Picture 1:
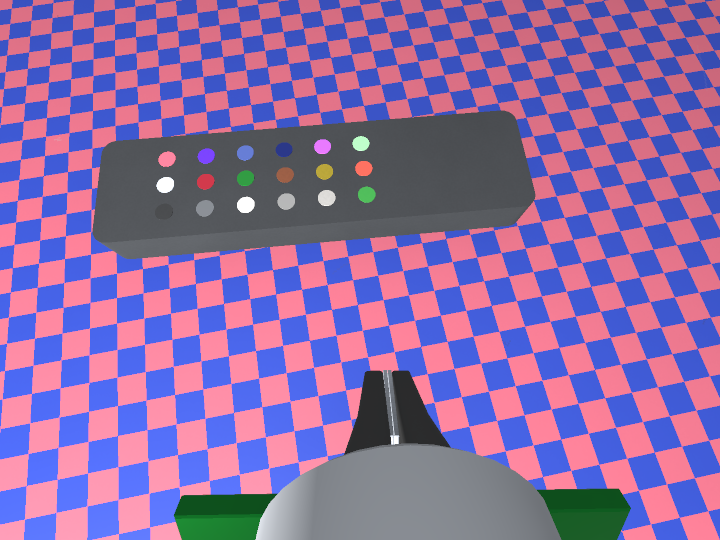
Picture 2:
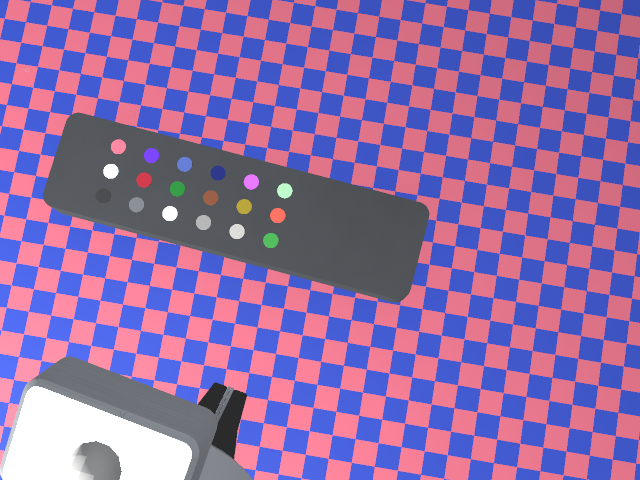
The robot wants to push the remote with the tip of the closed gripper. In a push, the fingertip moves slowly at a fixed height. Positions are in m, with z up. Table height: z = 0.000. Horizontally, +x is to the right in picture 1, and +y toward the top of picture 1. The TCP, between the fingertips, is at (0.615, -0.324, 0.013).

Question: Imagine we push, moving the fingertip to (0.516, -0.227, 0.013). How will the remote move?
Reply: It slides, and turns clockwise by about 25° (seen from above).

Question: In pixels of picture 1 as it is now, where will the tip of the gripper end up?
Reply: (153, 149)
